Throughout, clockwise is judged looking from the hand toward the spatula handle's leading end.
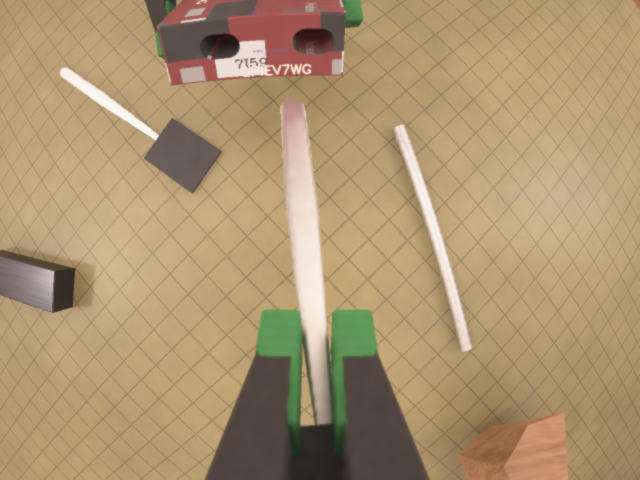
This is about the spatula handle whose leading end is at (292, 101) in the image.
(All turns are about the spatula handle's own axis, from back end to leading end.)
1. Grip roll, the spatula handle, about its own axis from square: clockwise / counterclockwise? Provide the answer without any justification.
Clockwise
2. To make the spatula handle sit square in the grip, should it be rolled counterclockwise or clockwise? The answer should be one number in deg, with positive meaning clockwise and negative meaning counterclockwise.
-6
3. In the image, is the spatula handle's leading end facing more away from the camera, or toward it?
Away
